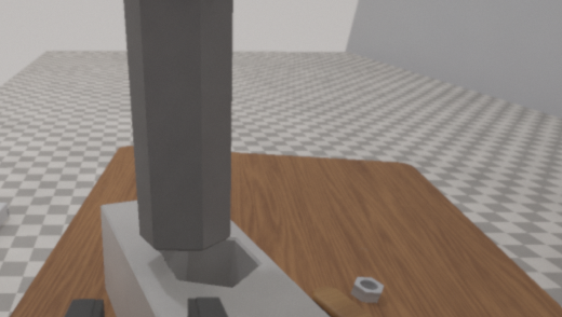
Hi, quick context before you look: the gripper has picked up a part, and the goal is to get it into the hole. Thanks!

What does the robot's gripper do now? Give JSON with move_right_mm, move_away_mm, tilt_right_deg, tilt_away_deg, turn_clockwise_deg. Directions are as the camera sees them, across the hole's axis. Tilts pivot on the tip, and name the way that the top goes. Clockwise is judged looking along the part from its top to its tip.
{"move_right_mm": 9.8, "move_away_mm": 4.9, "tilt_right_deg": 6, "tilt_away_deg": -13, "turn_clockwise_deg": 0}
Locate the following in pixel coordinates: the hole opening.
(209,257)
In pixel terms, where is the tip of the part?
(184,238)
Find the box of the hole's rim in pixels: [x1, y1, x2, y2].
[162, 234, 256, 285]
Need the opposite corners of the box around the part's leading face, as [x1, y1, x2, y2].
[145, 228, 223, 251]
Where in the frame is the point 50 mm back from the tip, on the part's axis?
(179,88)
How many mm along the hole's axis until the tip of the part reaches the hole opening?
10.0 mm
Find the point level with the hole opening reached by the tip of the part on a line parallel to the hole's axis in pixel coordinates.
(182,261)
